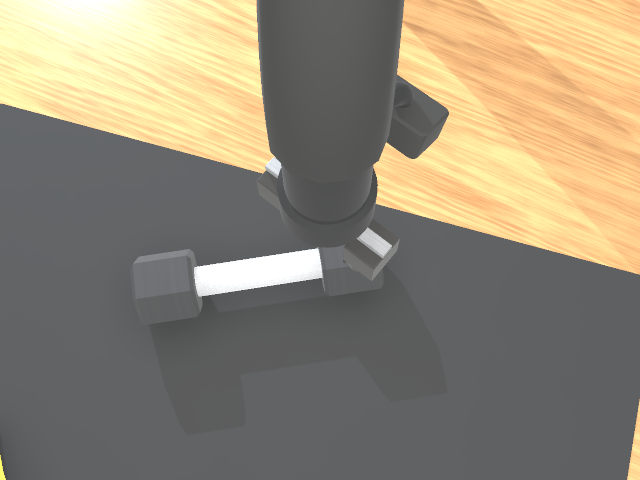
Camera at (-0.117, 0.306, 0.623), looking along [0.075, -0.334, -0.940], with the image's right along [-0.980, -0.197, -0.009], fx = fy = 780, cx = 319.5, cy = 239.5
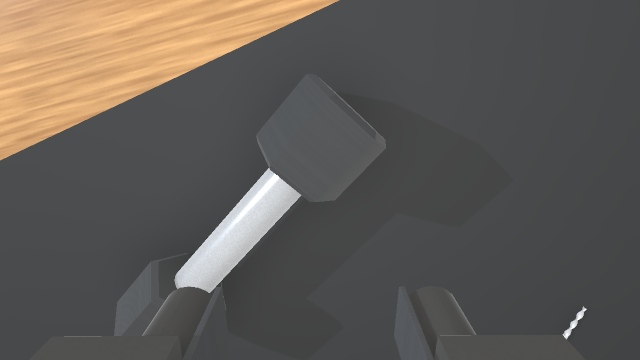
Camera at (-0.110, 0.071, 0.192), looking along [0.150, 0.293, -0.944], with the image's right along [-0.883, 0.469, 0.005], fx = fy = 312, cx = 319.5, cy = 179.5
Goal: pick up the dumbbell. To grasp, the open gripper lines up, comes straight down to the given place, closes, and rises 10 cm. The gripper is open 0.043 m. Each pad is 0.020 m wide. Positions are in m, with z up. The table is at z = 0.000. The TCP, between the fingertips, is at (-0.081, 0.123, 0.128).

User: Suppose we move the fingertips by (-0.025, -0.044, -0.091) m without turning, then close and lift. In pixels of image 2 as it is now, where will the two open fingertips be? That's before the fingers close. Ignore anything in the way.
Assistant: (271, 90) and (361, 91)

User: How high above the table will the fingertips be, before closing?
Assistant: 0.037 m

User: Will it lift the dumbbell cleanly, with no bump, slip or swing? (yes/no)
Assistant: no

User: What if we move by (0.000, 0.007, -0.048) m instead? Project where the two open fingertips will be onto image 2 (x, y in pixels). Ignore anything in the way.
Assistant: (269, 242) and (374, 242)

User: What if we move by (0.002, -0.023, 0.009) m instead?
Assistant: (142, 278) and (351, 278)

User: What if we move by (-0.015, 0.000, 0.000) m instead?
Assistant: (278, 295) and (452, 295)

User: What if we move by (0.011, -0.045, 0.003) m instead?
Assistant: (58, 197) and (264, 197)

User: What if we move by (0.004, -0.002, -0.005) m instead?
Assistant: (216, 305) and (375, 305)

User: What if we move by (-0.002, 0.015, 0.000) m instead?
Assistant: (265, 355) and (425, 355)

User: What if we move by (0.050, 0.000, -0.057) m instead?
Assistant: (168, 266) and (263, 266)
